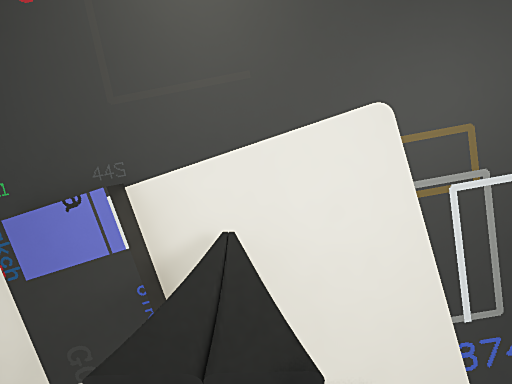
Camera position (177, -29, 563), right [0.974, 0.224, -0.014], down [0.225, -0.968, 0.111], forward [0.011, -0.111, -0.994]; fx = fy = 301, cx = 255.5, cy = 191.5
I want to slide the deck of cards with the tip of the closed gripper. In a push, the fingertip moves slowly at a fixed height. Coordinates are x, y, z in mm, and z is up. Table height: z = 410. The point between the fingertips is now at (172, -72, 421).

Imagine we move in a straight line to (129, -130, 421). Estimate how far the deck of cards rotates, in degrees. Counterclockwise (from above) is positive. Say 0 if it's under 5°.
-31
